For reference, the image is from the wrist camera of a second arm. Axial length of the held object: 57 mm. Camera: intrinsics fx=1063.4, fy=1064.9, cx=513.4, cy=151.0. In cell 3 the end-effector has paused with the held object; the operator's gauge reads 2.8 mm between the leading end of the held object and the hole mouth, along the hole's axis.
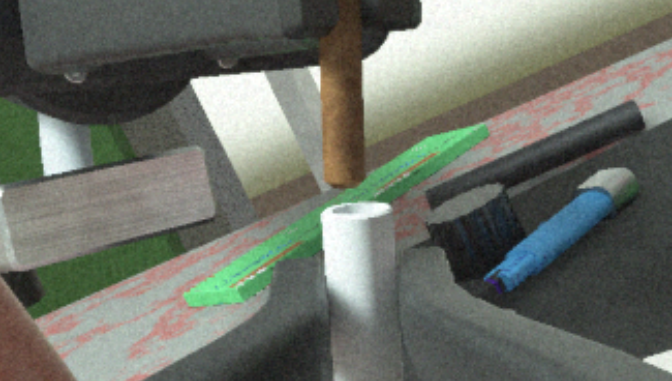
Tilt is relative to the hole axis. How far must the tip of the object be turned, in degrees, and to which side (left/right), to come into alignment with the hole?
2 degrees, right

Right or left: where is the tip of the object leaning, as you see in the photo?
left

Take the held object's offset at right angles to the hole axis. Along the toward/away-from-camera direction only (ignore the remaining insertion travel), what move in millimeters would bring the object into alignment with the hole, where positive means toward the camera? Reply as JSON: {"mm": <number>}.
{"mm": 4.1}

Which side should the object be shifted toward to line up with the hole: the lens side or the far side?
the lens side

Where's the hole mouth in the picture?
(356, 208)

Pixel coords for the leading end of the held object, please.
(344, 186)

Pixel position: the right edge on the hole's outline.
(382, 206)

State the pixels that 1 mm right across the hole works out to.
6.9

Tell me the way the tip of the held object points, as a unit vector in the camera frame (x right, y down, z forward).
[0.00, 0.99, 0.17]

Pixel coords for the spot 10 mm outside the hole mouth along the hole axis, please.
(352, 141)

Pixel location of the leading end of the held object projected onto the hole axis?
(355, 190)

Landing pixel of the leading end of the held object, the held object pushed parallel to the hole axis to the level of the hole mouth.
(346, 204)

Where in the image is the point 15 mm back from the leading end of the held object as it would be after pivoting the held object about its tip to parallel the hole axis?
(337, 86)
